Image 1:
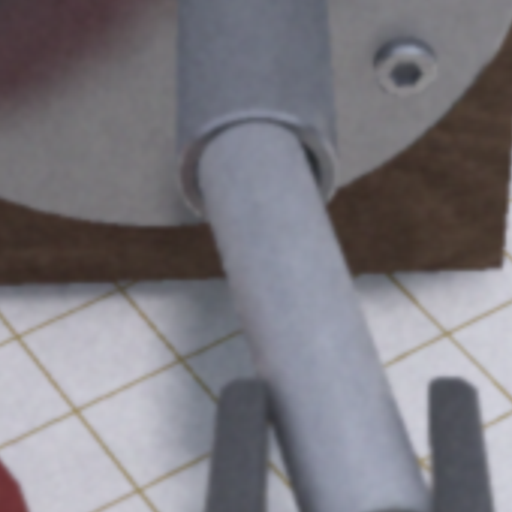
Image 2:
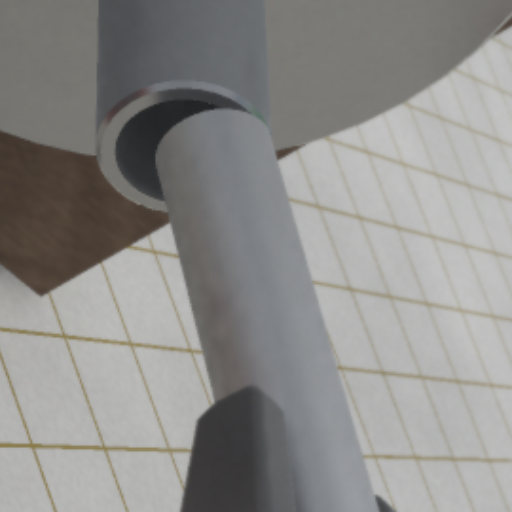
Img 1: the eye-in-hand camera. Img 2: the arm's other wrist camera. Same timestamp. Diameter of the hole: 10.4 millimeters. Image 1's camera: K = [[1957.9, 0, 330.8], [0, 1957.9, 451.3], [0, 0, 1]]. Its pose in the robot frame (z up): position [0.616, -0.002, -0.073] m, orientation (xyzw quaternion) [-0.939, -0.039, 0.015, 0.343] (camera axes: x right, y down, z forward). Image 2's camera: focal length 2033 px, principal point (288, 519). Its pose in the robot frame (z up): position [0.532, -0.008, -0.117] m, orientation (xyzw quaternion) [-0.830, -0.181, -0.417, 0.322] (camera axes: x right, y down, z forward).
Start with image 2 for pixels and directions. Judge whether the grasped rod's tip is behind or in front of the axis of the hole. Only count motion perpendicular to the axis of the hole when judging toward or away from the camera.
In front

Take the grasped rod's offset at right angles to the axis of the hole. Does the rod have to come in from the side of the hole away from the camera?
No

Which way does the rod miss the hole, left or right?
right

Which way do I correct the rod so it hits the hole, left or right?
left

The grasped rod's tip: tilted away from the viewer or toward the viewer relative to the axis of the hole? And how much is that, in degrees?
5.5° toward

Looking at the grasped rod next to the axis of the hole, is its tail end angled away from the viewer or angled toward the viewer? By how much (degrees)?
5.5° away

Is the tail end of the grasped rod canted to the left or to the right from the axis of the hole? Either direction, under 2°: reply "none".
Right

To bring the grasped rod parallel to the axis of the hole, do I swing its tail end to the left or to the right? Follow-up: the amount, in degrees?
10.1° left
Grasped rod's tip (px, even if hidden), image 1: (250, 164)
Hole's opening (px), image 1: (257, 177)
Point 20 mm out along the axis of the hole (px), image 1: (263, 357)
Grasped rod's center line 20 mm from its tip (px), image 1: (304, 326)
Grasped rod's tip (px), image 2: (212, 146)
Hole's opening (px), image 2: (184, 152)
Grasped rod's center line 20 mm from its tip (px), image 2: (269, 361)
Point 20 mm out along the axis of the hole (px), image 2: (187, 350)
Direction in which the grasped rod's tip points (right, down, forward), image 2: [-0.22, -0.83, 0.51]
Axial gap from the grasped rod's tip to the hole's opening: 0.19 cm
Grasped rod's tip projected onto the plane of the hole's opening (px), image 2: (211, 129)
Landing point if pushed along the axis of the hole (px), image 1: (249, 149)

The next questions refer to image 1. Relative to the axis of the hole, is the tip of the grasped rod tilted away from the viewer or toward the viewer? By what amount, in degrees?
5.0° away

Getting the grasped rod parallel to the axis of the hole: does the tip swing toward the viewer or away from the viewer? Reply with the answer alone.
Toward
